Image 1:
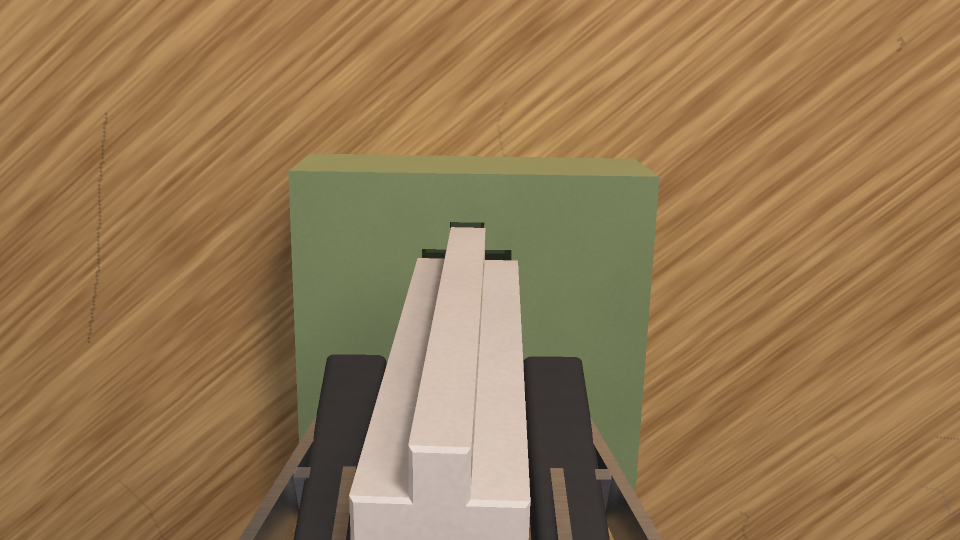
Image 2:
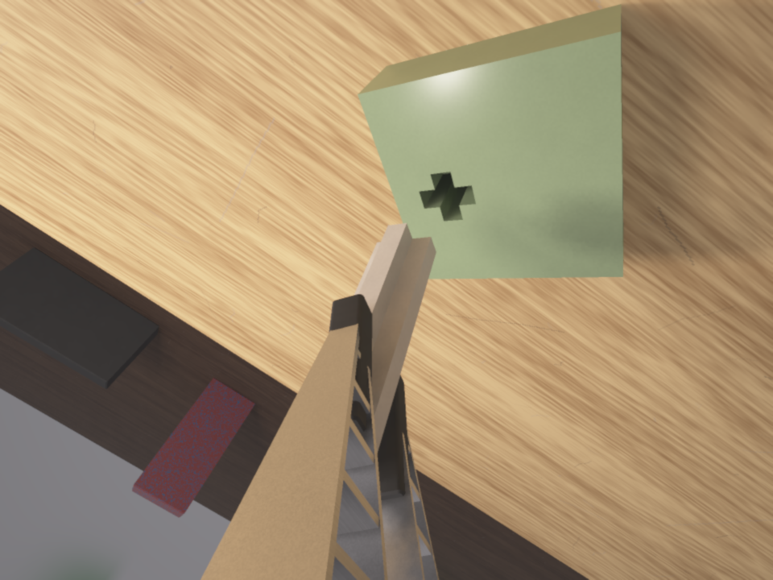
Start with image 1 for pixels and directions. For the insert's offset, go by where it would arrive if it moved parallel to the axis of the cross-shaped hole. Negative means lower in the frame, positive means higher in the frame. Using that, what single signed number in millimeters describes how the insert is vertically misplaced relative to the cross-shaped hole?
+6.0 mm

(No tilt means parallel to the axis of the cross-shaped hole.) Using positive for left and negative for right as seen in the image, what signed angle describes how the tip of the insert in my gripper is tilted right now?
-3°

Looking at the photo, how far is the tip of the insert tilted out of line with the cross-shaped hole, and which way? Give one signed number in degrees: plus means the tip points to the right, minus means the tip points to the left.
3°

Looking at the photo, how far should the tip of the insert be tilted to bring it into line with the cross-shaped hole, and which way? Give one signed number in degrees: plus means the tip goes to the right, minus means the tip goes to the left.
-3°

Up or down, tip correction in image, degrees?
Down 4°
